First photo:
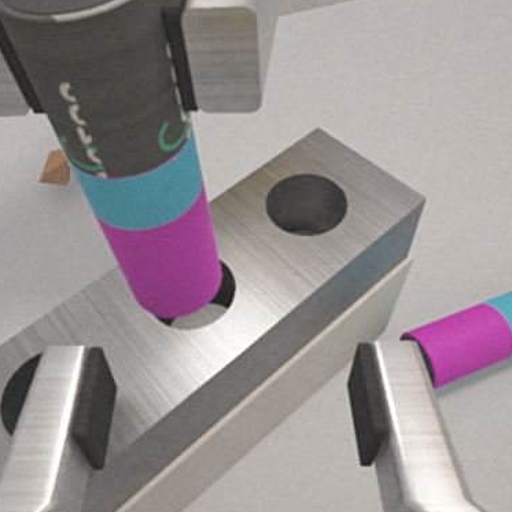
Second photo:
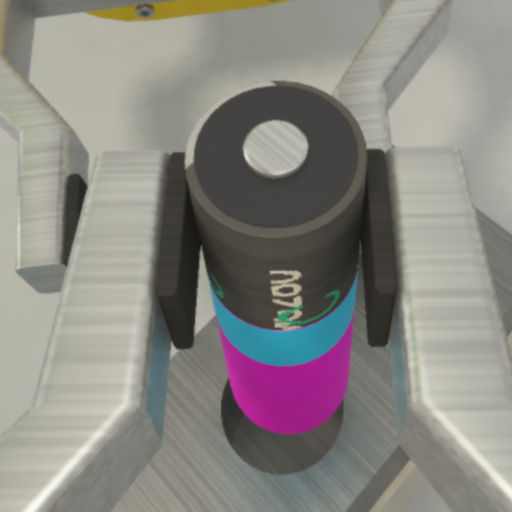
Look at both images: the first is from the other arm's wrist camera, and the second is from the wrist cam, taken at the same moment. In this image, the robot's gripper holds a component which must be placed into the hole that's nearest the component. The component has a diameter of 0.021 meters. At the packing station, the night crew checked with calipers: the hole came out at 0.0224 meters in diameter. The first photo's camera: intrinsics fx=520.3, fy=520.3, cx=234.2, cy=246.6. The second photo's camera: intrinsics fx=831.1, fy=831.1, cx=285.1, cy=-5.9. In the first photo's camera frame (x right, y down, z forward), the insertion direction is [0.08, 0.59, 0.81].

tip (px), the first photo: [176, 278]
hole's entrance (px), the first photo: [191, 289]
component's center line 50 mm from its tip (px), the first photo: [118, 103]
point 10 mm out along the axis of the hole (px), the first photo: [184, 267]
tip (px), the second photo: [289, 369]
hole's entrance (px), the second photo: [282, 405]
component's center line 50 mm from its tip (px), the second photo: [280, 234]
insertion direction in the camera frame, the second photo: [0.03, 0.69, 0.73]
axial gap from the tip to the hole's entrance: 10 mm
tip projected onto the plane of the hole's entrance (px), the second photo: [290, 388]
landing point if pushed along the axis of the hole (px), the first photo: [183, 299]
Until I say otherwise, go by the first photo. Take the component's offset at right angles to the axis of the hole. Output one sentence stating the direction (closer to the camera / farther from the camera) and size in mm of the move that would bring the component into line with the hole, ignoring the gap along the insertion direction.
Move it 2 mm farther from the camera.
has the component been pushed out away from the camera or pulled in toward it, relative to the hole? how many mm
pulled in toward the camera, 2 mm
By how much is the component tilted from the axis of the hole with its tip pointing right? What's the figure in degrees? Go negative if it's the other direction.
0
